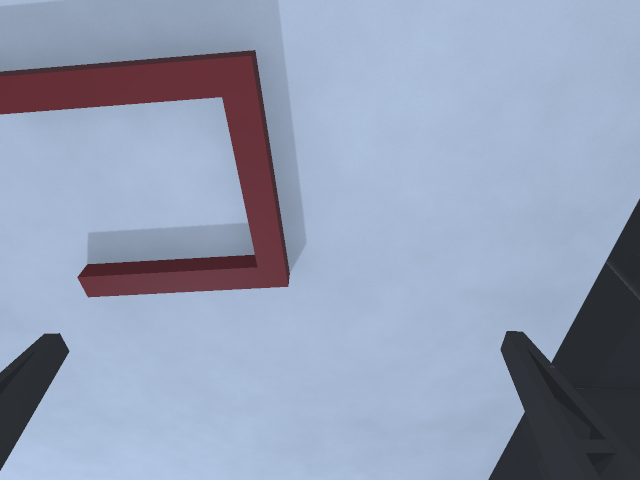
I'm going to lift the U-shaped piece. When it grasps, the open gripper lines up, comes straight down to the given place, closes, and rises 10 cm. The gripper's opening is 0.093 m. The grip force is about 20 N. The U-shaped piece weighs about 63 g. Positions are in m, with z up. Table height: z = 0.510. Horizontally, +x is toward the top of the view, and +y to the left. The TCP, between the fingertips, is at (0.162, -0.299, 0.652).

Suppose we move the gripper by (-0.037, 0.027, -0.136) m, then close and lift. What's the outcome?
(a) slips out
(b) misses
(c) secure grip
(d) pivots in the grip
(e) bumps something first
c
